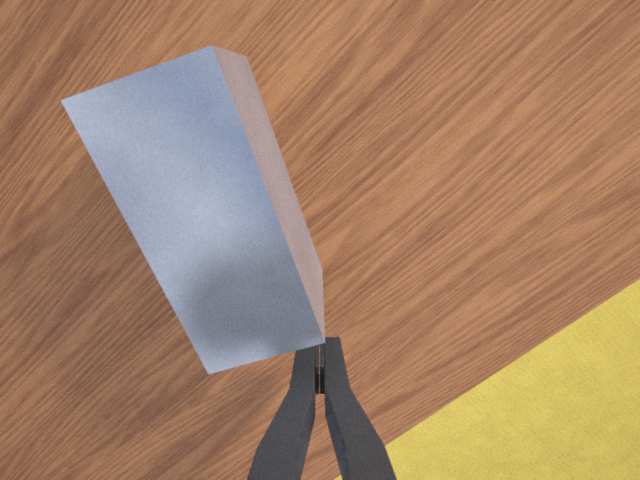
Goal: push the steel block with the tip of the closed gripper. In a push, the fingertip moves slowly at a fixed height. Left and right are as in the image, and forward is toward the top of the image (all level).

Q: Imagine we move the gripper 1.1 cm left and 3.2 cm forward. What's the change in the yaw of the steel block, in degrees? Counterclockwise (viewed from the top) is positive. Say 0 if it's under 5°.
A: 0

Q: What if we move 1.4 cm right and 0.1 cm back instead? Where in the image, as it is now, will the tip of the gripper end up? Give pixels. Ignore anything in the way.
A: [351, 352]

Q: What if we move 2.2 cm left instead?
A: [267, 351]

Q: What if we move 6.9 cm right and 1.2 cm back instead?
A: [476, 371]
